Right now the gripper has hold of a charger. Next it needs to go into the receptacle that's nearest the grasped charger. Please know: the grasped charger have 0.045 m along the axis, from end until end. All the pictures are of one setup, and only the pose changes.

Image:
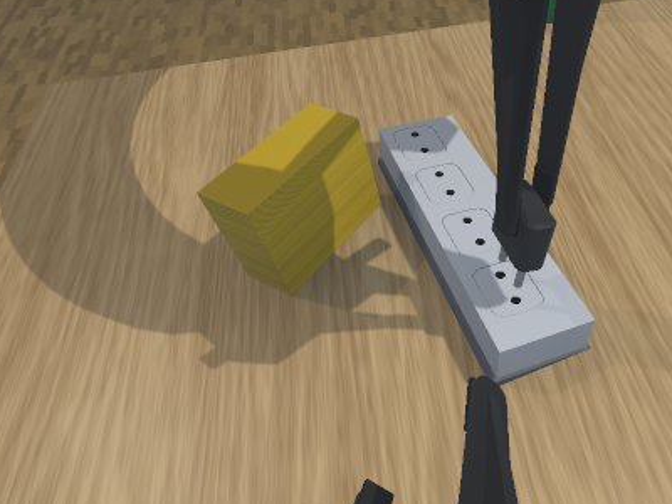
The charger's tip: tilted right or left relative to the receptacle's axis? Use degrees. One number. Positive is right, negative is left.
-6

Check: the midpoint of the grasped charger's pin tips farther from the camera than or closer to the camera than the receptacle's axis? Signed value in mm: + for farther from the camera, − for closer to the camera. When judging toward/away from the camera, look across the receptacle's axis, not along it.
0.0
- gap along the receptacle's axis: 11.2 mm

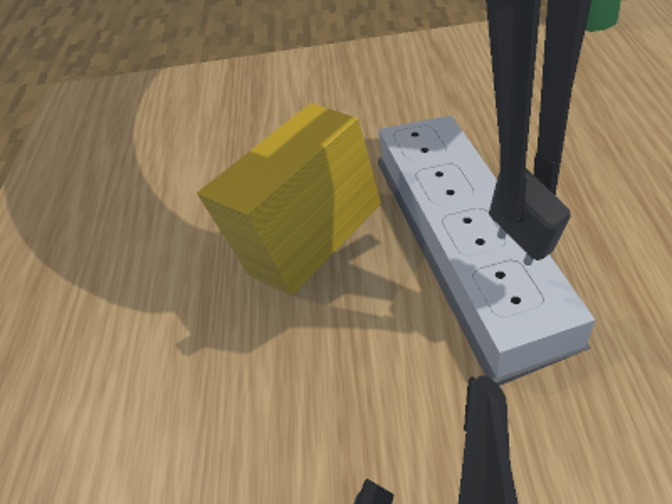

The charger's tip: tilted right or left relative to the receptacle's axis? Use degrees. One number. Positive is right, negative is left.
-7

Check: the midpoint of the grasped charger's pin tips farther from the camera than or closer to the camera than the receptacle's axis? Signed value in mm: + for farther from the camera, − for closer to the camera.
+5.2
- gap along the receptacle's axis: 22.8 mm

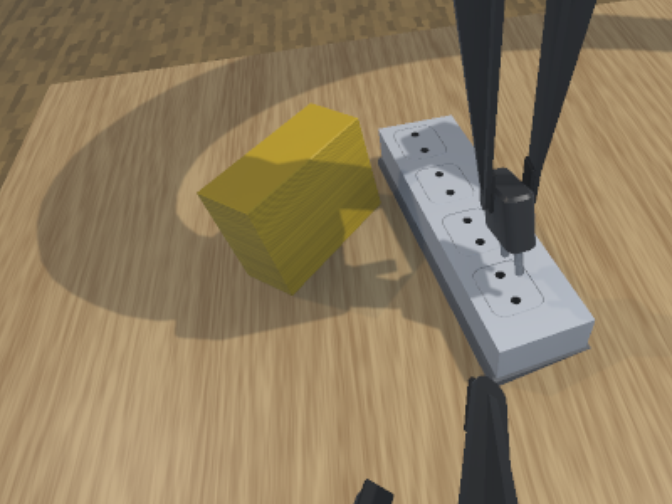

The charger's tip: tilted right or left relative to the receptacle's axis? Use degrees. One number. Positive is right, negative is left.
+9

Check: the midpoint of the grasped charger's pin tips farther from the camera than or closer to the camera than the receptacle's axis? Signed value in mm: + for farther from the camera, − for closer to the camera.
+2.9
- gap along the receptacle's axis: 14.0 mm
